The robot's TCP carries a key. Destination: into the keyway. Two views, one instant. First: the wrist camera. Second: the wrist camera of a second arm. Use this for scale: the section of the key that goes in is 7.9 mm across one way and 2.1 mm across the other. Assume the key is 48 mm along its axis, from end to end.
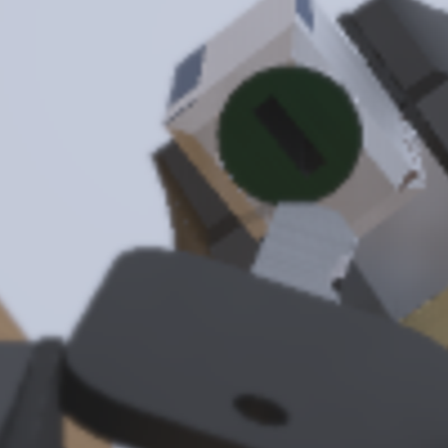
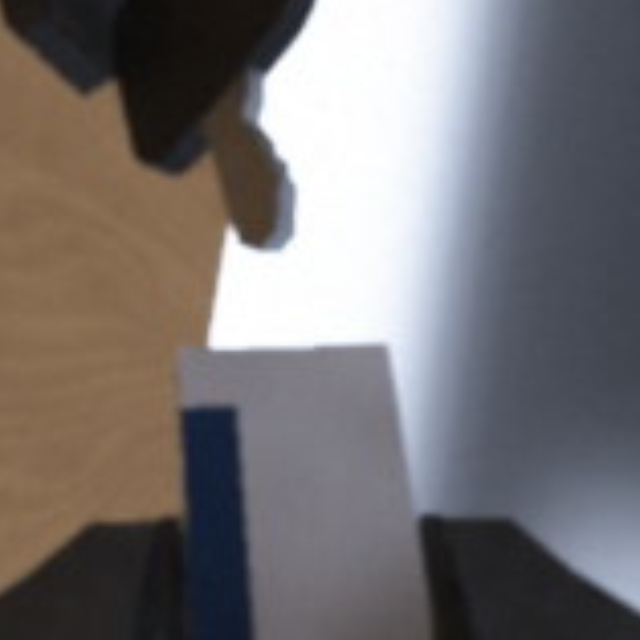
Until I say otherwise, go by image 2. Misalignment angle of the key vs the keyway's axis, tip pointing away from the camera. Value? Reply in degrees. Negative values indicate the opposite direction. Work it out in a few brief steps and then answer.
Tip at (279, 242)
30 mm back along its center line: (217, 37)
If it were straight, that would be at (256, 27)
The difference has a component of 4.7 px farther from the camera
At about 7.97 px/mm, that's 4.7 / 7.97 = 0.6 mm
Its tail end leans asin(0.6 / 30) = 1° that way, so its tip points closer to the camera
Final answer: -1
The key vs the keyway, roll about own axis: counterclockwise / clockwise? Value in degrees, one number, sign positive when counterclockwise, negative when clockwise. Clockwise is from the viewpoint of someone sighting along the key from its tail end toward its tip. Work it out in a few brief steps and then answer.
Across its tip, its midline runs from (271, 251) to (287, 233)
Matched to the keyway, that would run from (278, 252) to (279, 232)
So it's rolled about 34° counterclockwise
Final answer: 34
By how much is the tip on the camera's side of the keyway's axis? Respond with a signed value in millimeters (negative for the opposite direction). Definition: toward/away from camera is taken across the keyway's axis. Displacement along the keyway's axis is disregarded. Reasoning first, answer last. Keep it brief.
Image 2: tip at (279, 242), keyway at (288, 428)
Image 1: tip at (322, 218), keyway at (289, 136)
Let g be the gap along the axis, d the offset away from image 2's camera, and s the offset to the right in image 2
s ≈ 0.8 mm
In image 2 it looks 16.2 mm out along the axis: 0.78 g - 0.63 d = 16.2
In image 1 it looks 7.1 mm out along the axis: 0.24 g - 0.83 d - 0.5 s = 7.1
Solving: g = 17.6 mm, d = -4.0 mm
Final answer: 4.0
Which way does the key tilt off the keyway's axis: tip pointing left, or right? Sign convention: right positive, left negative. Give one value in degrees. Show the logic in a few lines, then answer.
Tip at (279, 242)
30 mm back along its center line: (217, 37)
If it were straight, that would be at (256, 27)
The difference has a component of 40.6 px left
At about 10.15 px/mm, that's 40.6 / 10.15 = 4.0 mm
Its tail end leans asin(4.0 / 30) = 8° that way, so its tip points right
Final answer: 8
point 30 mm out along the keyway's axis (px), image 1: (290, 226)
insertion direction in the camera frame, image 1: [0.03, -0.20, 0.98]
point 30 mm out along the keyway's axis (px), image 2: (263, 179)
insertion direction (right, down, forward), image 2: [0.10, 0.71, -0.70]
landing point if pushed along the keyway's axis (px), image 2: (295, 396)
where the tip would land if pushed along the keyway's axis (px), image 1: (318, 166)
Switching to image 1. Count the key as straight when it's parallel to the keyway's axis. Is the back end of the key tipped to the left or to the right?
left
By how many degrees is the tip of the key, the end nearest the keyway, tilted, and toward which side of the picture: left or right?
7° to the right
